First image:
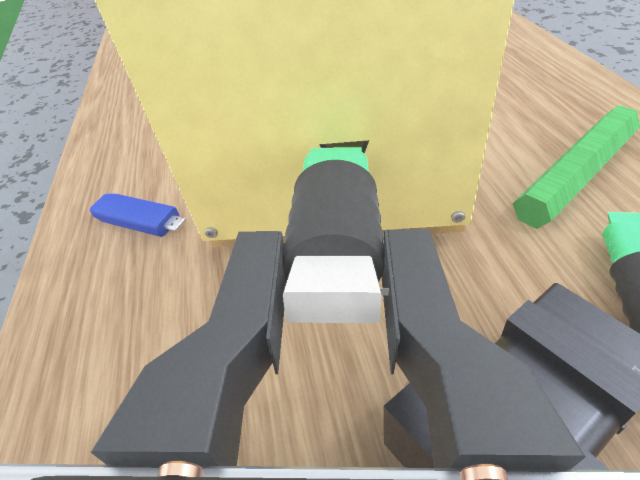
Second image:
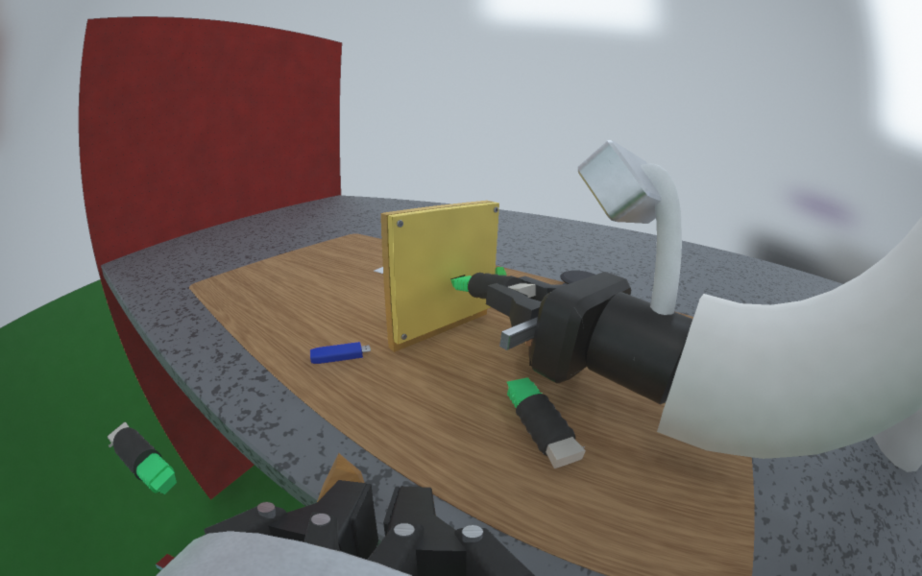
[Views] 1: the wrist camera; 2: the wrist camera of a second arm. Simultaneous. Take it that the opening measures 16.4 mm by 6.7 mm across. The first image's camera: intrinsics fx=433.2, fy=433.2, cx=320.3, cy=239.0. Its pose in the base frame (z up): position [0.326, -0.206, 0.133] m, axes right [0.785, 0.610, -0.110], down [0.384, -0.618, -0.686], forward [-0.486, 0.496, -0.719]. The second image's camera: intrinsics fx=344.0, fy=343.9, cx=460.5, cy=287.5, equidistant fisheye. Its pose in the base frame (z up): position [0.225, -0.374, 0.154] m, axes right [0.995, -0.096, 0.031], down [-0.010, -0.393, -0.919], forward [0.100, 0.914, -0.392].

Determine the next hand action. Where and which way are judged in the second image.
Tilt the held component's tail end 11° down in the image and 6° away from the camera, pivoting on its leading end. Turn it 4° counterclockwise, as seen from its tail end. Shift the held component 1.4 mm up in the image and 2.5 mm away from the camera. Then push it straight in.
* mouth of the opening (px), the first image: [344, 150]
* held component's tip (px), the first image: [336, 156]
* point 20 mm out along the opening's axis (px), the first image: [345, 190]
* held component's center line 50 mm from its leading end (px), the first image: [333, 245]
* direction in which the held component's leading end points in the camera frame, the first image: [0.04, -0.56, 0.82]
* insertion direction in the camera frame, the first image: [0.02, -0.73, 0.69]
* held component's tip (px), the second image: [457, 282]
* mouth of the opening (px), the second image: [458, 280]
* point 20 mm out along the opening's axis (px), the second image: [475, 287]
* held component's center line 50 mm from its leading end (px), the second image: [504, 288]
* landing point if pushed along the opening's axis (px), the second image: [455, 281]
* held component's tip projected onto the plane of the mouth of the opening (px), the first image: [336, 151]

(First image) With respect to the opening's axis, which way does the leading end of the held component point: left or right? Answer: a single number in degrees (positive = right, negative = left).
1

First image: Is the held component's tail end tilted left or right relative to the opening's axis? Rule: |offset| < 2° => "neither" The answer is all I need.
neither
